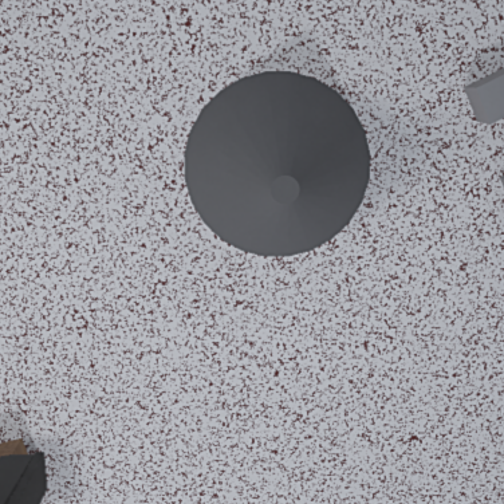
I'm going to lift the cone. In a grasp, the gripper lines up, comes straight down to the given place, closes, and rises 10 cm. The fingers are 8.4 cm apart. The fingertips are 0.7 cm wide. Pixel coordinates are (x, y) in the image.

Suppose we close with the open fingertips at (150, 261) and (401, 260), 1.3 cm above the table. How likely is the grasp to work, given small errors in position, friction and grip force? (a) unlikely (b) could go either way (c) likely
a
